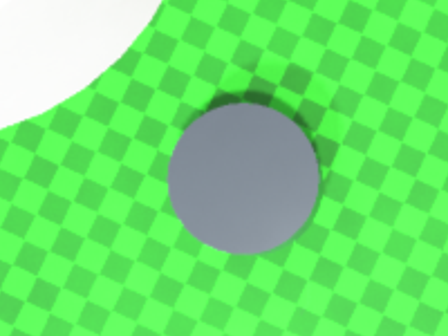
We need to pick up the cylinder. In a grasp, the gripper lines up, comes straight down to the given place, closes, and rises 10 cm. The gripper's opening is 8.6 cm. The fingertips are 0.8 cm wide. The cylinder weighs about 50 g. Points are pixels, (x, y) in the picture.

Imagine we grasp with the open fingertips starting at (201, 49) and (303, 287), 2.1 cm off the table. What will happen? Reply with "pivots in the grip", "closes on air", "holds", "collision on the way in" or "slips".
holds
